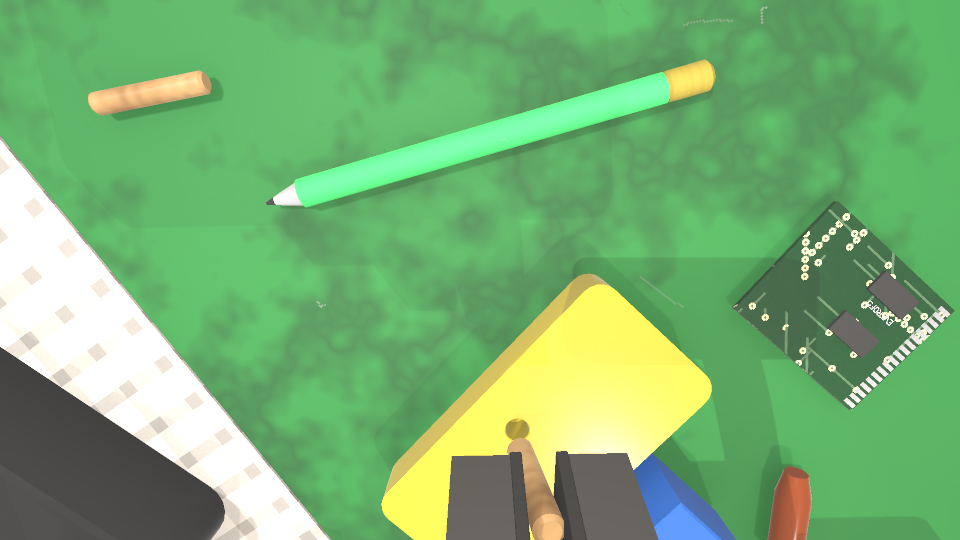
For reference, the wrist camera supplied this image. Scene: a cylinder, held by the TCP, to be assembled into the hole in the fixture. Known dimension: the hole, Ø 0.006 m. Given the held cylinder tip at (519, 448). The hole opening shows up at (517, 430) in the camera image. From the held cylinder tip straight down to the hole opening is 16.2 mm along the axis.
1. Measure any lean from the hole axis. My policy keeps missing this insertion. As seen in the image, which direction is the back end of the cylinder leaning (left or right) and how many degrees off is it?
Right, 6.1 degrees

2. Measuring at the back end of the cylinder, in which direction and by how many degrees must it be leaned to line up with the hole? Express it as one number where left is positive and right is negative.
+6.1°

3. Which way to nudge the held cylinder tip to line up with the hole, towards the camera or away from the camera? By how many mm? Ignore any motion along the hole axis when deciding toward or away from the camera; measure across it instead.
4.3 mm away

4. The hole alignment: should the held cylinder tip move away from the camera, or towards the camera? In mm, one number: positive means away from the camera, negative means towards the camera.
4.3

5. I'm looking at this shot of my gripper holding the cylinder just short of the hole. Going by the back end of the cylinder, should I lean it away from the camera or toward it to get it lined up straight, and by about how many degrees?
Away from the camera, 3.0°

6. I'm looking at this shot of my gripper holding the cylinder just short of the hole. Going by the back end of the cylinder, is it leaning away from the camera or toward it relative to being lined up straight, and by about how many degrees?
Toward the camera, 3.0°

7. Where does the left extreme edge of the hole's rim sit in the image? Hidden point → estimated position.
(505, 431)

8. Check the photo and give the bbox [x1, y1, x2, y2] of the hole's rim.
[505, 419, 528, 441]

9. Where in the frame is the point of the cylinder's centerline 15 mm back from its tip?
(532, 485)

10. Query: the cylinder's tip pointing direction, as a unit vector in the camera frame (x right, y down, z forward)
[-0.09, -0.11, 0.99]

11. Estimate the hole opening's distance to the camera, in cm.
13.2 cm

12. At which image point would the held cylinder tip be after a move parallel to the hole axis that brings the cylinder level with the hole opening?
(514, 414)

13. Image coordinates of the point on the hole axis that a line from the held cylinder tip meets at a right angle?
(522, 466)

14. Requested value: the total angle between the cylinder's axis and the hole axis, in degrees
6.8
